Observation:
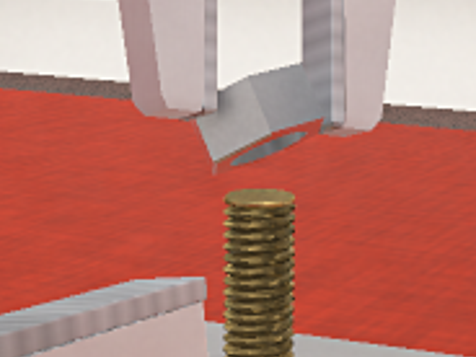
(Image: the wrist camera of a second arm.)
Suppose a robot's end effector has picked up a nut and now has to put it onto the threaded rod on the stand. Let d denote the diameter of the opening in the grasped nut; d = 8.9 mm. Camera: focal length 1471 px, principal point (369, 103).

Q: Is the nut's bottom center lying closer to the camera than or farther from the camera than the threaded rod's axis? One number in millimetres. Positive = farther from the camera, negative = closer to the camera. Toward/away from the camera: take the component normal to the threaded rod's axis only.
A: 1.1
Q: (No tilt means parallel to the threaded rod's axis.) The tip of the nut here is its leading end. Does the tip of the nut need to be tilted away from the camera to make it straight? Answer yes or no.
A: yes
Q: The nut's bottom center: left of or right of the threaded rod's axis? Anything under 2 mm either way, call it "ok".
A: ok
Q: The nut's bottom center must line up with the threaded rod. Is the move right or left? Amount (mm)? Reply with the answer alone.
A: left, 0.9 mm
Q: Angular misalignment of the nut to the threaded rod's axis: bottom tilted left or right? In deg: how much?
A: right, 23.1 degrees
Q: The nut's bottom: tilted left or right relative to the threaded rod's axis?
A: right
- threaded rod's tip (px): (259, 195)
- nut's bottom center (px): (268, 148)
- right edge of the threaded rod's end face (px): (295, 195)
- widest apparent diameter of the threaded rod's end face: 71 px
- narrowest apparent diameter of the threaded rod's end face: 15 px
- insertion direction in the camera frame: [-0.02, 0.99, 0.15]
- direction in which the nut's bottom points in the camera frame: [0.40, 0.90, -0.15]
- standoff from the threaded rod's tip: 5.0 mm
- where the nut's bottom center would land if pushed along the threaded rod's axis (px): (268, 193)
